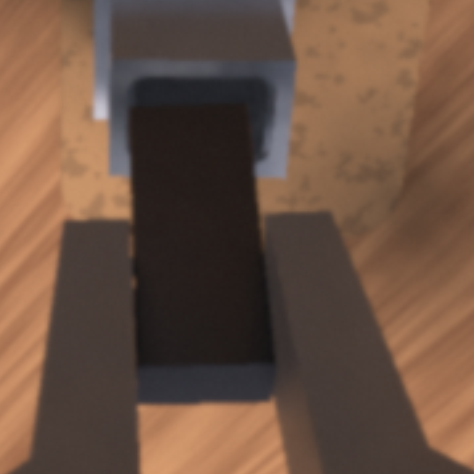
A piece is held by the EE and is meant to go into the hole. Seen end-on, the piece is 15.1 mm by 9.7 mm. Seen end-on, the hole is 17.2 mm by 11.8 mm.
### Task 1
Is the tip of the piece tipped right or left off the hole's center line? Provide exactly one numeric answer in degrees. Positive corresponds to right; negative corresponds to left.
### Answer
2

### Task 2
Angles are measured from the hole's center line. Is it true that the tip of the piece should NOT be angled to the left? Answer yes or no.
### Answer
no
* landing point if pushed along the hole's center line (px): (186, 119)
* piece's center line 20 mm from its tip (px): (196, 264)
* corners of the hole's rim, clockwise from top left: (134, 80), (270, 81), (263, 158), (132, 157)
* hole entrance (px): (200, 120)

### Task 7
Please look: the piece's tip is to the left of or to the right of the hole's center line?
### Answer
left

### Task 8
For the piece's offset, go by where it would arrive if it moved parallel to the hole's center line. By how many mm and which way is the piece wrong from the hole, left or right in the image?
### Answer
2 mm left
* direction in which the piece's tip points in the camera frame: [0.00, -0.77, 0.64]

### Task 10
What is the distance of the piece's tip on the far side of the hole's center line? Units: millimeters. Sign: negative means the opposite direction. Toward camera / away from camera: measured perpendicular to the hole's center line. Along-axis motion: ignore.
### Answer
0
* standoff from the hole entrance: 2 mm

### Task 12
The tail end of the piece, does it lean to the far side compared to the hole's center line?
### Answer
yes

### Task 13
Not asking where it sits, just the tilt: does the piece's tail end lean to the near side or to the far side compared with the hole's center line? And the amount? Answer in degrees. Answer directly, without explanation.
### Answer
20 degrees to the far side

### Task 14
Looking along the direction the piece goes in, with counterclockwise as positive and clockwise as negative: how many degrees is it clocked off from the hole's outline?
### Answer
3°
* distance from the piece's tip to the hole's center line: 2 mm
